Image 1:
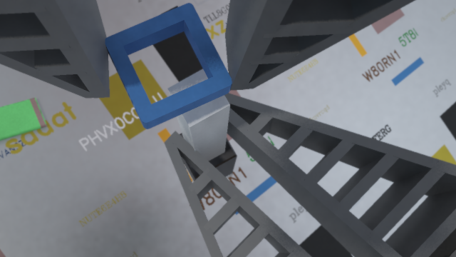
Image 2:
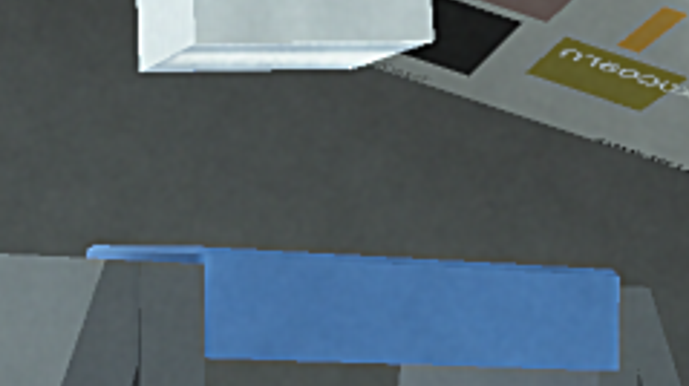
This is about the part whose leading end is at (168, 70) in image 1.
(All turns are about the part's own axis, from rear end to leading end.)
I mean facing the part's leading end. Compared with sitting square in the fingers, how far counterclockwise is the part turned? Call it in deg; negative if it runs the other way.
-22
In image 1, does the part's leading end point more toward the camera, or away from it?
Away
